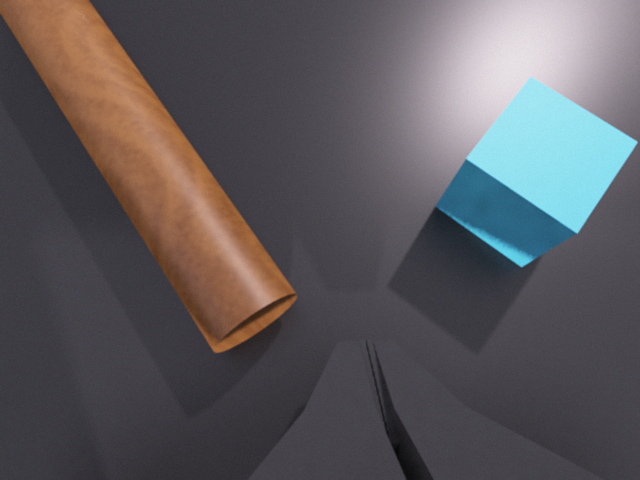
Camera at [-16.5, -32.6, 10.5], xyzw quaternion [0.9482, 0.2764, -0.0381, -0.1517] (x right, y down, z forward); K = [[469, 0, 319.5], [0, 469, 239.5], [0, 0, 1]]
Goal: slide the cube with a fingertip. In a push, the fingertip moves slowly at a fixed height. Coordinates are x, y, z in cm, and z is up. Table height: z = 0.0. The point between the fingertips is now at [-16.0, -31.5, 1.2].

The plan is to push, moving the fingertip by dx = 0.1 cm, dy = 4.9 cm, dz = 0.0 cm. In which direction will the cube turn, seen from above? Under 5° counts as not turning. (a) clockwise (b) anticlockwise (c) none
a

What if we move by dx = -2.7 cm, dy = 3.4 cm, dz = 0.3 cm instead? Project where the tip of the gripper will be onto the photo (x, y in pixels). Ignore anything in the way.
[340, 151]

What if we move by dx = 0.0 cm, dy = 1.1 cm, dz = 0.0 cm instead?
[394, 306]
